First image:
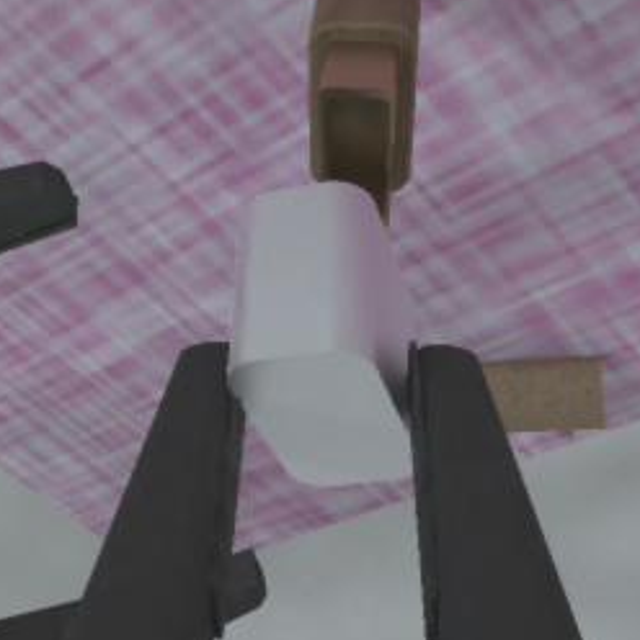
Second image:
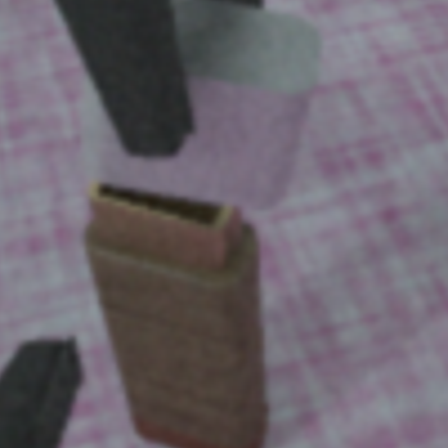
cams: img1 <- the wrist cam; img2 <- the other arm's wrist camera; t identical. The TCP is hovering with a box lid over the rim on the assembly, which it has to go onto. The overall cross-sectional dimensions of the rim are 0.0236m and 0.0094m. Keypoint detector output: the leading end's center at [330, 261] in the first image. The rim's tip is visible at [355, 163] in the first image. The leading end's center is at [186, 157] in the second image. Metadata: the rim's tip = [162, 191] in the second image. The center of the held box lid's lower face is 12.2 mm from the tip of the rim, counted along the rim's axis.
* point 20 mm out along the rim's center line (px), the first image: [343, 269]
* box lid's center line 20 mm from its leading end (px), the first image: [329, 401]
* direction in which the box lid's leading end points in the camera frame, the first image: [0.05, -0.78, 0.63]
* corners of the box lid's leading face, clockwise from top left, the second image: [95, 102], [292, 137], [284, 216], [72, 179]
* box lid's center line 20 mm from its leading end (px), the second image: [203, 53]
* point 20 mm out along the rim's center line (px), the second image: [148, 100]
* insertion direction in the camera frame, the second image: [-0.01, 0.64, 0.77]
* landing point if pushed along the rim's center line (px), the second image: [193, 211]
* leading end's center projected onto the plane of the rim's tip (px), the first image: [338, 198]
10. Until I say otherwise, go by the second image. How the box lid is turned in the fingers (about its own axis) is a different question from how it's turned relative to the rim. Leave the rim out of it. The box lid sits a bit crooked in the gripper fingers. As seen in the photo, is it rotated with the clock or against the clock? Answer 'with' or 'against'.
against
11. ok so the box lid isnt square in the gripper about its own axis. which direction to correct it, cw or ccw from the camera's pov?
cw
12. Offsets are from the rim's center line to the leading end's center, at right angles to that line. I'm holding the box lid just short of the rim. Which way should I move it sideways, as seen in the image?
Left.
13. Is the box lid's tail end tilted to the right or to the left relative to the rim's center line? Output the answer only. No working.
right
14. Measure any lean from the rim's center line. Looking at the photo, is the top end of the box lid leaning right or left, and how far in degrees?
Right, 11°
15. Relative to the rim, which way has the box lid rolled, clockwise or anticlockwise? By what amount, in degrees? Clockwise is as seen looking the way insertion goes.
anticlockwise, 15 degrees
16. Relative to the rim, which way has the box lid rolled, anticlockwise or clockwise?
anticlockwise
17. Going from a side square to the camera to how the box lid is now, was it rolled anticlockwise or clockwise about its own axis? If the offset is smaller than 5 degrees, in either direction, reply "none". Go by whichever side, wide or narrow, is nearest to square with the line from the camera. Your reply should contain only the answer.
none
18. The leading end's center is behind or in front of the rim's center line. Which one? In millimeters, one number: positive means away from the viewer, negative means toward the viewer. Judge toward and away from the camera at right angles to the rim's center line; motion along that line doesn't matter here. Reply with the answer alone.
-4.9
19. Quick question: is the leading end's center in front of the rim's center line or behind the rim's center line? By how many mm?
in front, 4.9 mm
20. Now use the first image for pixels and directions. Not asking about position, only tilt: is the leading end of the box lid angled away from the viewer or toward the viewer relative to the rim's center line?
toward
